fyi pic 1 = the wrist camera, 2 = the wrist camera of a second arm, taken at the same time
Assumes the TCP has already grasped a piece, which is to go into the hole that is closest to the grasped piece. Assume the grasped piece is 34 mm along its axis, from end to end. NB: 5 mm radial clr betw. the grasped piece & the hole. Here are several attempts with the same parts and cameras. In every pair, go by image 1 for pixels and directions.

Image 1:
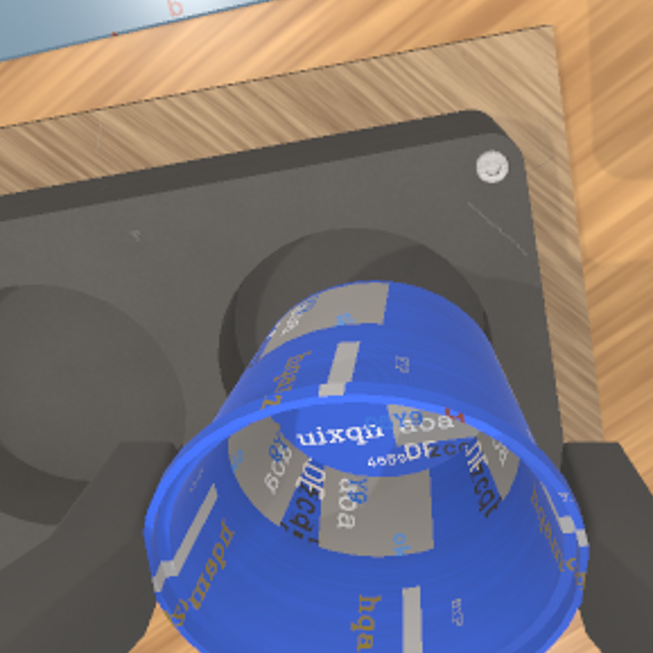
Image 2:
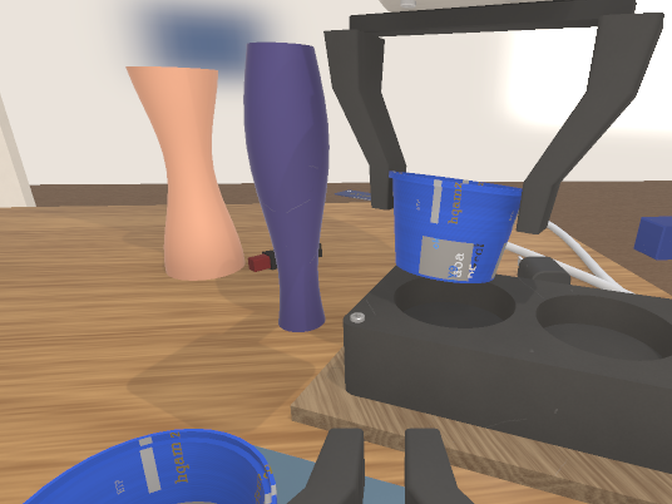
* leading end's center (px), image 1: (378, 385)
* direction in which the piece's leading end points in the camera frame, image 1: [0.03, -0.41, 0.91]
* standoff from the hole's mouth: 0.0127 m

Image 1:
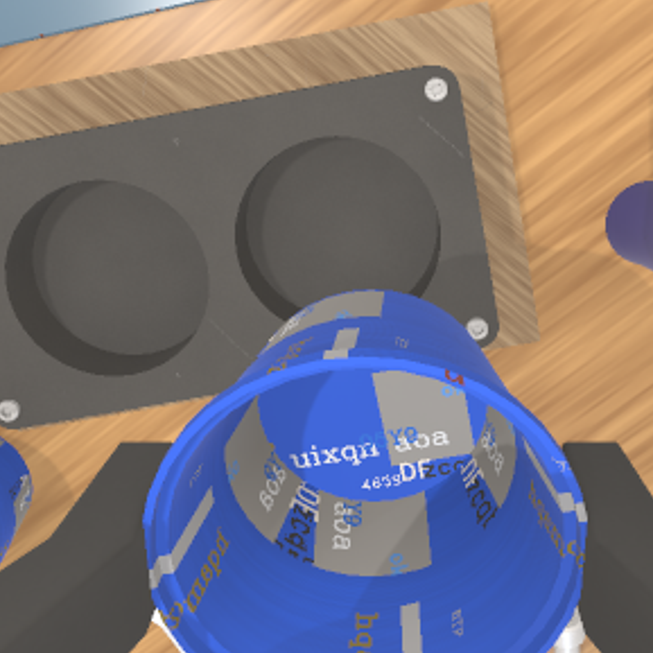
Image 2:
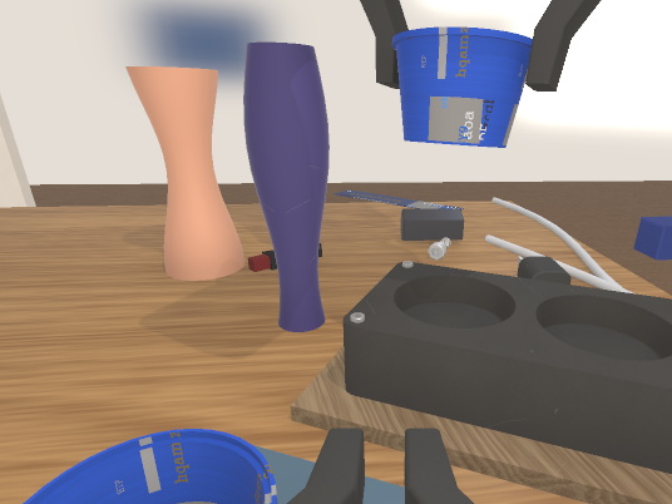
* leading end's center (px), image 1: (373, 400)
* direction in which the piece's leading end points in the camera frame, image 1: [0.00, -0.27, 0.96]
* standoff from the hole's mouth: 0.0581 m

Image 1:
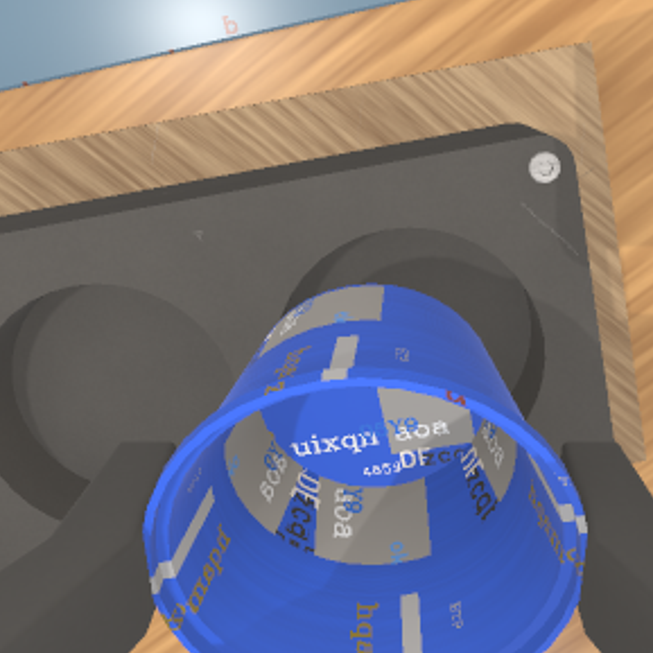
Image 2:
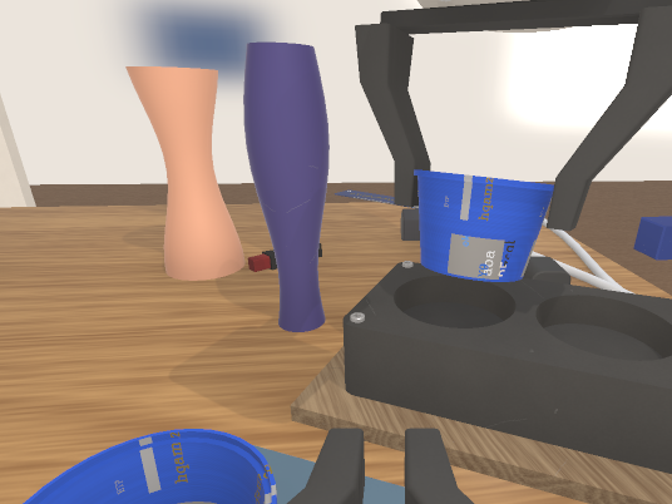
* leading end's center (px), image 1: (373, 391)
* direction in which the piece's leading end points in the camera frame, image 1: [0.00, -0.35, 0.93]
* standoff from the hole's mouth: 0.0146 m

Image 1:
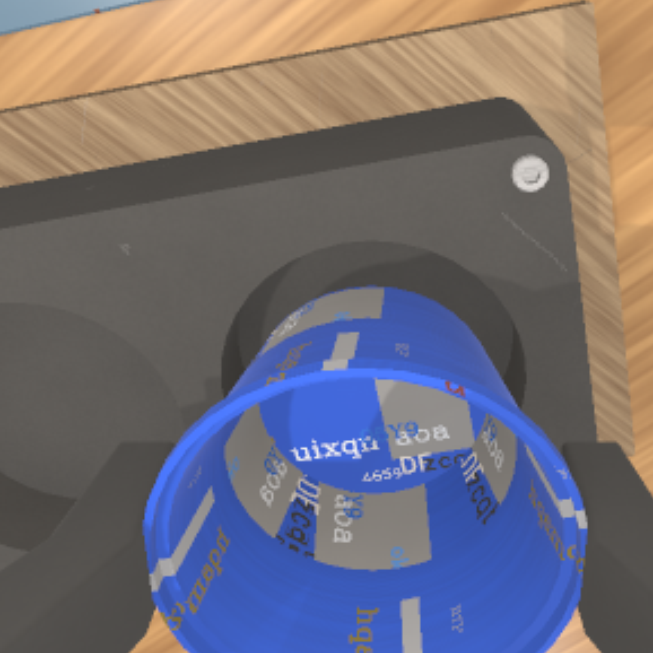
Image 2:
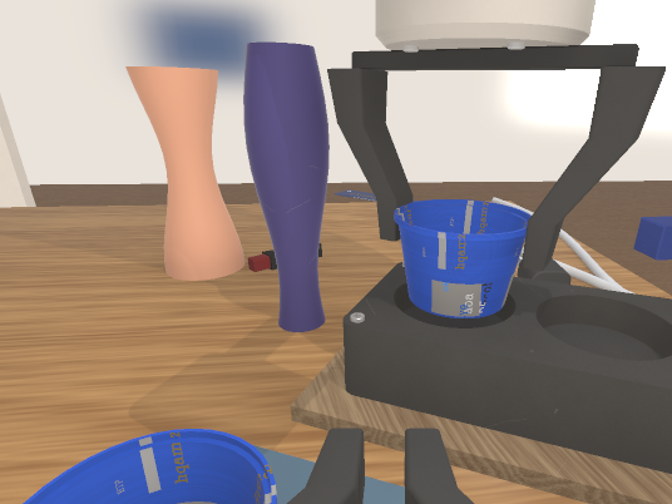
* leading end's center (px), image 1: (373, 395)
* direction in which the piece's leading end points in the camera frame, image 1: [0.00, -0.32, 0.95]
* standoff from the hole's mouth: 0.0002 m

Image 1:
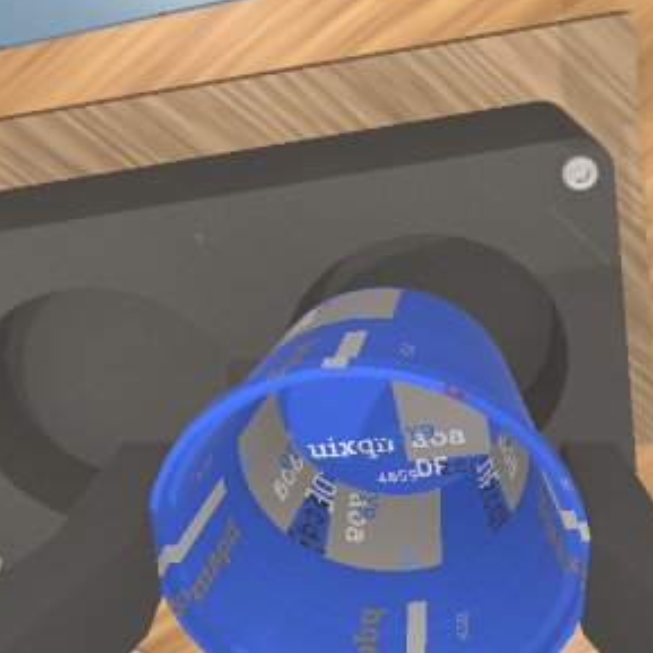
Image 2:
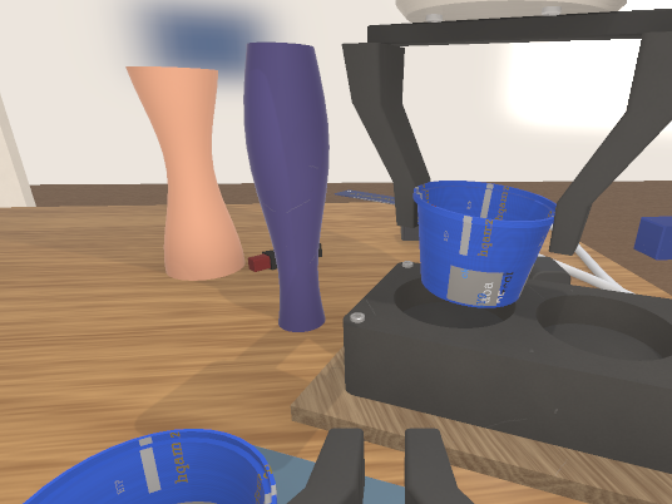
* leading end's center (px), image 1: (390, 396)
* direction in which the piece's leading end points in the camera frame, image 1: [0.08, -0.31, 0.95]
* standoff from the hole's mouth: 0.0079 m
